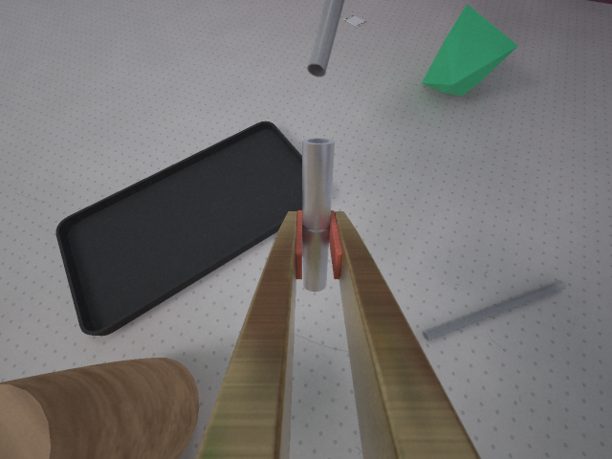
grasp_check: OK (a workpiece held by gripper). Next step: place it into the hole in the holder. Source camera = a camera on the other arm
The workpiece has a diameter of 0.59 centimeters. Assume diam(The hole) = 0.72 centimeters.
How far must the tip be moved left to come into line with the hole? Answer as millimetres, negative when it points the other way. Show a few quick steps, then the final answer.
Tip at [316, 70], hole at [318, 140]
Gap along the axis ≈ 19.8 mm
Pushed straight in, it lands at [315, 137]
Its miss has a component of 3.5 px left
Scale that way ≈ 2.95 px/mm
Offset = 3.5 / 2.95 = 1.2 mm
So: -1.2
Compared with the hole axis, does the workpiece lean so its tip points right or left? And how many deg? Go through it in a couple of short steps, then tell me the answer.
Tip at [316, 70]
10 mm back along its center line: [324, 39]
If it were straight, that would be at [317, 29]
The difference has a component of 7.6 px right
At about 3.35 px/mm, that's 7.6 / 3.35 = 2.3 mm
Its back end leans asin(2.3 / 10) = 13° that way, so its tip points left
So: Left, 13°
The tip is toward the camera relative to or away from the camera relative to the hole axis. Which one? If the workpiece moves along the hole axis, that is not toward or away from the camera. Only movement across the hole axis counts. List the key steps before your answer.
Tip at [316, 70], hole at [318, 140]
Gap along the axis ≈ 19.8 mm
Pushed straight in, it lands at [315, 137]
Its miss has a component of 3.3 px away from the camera
Scale that way ≈ 0.59 px/mm
Offset = 3.3 / 0.59 = 5.6 mm
So: Away
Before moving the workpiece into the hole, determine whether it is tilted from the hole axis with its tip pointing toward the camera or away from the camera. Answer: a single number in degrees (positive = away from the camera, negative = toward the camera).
-33
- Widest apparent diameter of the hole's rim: 22 px
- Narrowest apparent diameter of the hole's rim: 4 px
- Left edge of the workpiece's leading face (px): [307, 68]
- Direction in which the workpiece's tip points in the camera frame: [-0.25, 0.97, -0.03]
